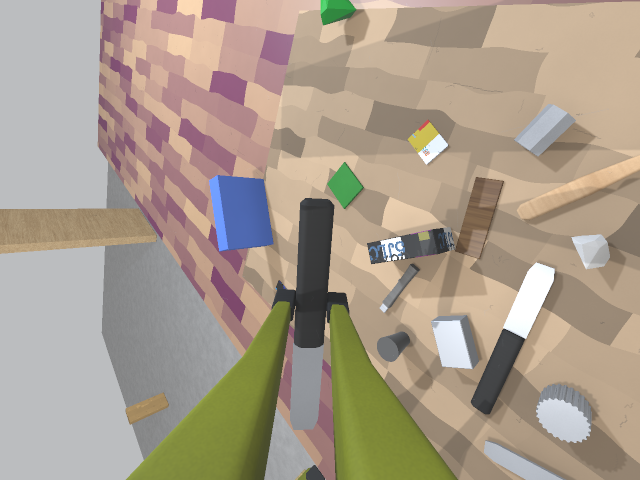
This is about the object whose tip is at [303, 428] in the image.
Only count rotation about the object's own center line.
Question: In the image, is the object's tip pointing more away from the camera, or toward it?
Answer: away

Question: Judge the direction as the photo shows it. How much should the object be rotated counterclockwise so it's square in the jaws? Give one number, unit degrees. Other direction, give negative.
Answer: -5

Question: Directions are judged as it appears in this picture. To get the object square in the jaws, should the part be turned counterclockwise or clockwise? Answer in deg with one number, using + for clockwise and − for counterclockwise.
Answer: 5
